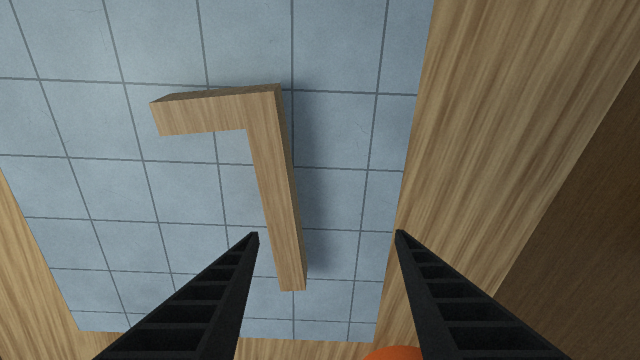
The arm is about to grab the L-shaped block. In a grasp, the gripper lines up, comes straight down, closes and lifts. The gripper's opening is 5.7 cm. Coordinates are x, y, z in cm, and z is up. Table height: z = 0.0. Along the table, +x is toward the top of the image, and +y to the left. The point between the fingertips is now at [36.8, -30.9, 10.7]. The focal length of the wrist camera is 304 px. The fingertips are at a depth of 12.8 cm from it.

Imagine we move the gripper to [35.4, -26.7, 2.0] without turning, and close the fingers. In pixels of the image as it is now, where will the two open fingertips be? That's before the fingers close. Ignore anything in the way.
[225, 176] and [306, 174]

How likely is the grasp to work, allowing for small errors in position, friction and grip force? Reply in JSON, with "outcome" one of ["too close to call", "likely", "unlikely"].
{"outcome": "likely"}
